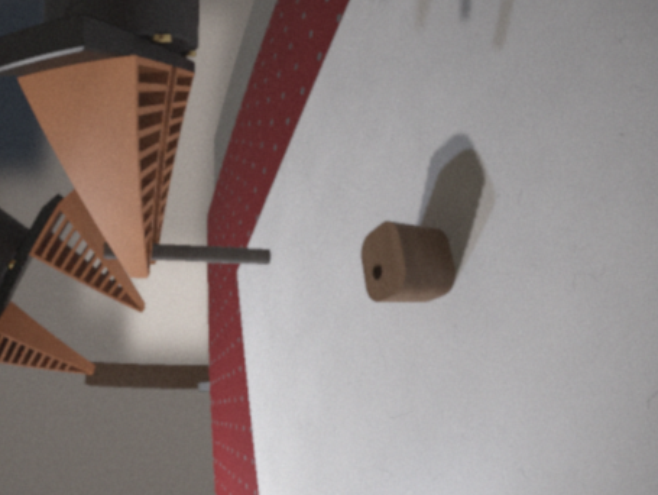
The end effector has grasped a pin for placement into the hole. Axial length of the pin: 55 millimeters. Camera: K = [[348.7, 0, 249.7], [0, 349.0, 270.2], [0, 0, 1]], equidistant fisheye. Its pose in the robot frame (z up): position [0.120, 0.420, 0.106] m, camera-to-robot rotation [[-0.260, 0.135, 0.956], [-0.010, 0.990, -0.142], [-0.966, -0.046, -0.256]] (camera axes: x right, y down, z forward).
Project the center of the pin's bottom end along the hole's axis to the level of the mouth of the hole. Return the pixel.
(372, 263)

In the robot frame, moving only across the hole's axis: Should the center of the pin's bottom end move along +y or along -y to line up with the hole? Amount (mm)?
3.5 mm +y

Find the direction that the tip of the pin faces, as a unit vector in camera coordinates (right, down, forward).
[0.96, 0.03, 0.27]

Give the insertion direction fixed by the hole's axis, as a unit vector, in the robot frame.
[0.00, 0.00, -1.00]

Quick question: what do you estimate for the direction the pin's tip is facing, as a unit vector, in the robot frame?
[0.01, -0.01, -1.00]

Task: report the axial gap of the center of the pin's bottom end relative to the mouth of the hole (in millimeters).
43.1

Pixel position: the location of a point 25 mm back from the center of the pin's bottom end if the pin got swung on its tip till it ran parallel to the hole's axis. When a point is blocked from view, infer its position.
(195, 252)

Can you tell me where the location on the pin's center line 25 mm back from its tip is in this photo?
(195, 253)

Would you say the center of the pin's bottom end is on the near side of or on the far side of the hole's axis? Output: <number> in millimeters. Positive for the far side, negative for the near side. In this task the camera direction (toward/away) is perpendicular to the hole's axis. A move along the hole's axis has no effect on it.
3.4

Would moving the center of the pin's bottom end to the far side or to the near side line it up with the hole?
Near side

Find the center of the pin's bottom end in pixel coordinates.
(268, 256)

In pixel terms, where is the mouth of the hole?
(377, 271)

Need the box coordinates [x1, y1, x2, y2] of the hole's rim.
[372, 263, 382, 280]
